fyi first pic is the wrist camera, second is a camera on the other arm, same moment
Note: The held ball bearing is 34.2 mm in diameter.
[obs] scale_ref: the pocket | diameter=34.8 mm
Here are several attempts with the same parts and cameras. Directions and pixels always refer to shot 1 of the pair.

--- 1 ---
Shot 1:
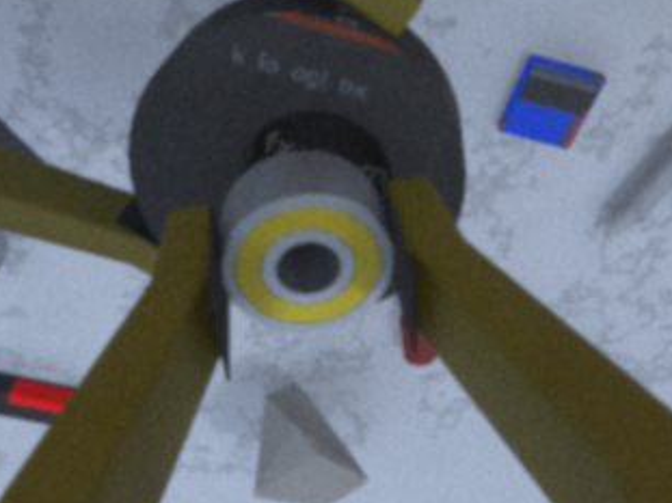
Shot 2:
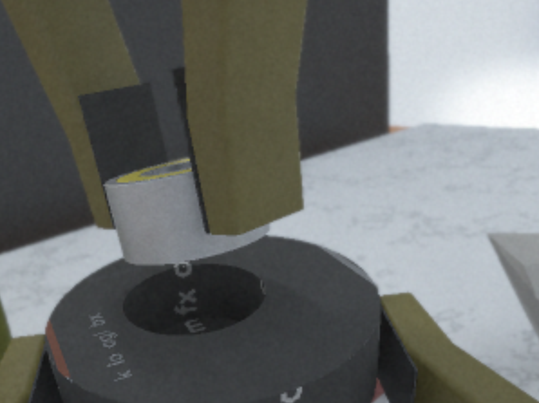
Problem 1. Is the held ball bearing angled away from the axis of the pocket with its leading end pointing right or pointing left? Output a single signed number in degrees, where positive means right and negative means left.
-12
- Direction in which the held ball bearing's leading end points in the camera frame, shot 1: [-0.07, -0.59, 0.81]
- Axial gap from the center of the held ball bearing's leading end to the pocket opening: 14 mm

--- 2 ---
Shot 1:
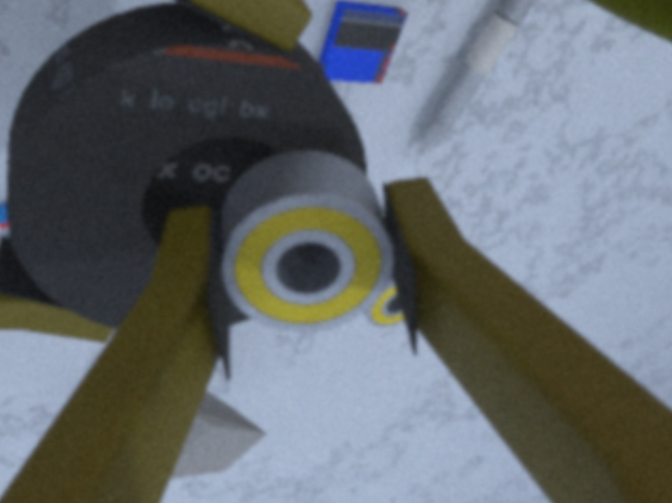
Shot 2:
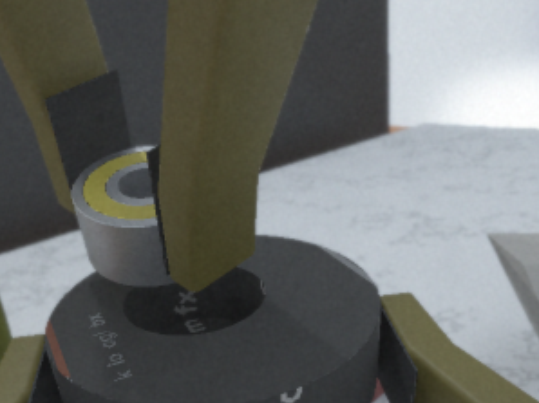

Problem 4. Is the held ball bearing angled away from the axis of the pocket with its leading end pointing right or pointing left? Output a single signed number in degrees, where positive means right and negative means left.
10

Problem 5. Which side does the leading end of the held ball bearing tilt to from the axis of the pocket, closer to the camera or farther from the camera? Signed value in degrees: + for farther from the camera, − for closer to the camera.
9
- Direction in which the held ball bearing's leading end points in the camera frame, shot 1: [-0.07, -0.59, 0.81]
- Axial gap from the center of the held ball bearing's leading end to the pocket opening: 10 mm
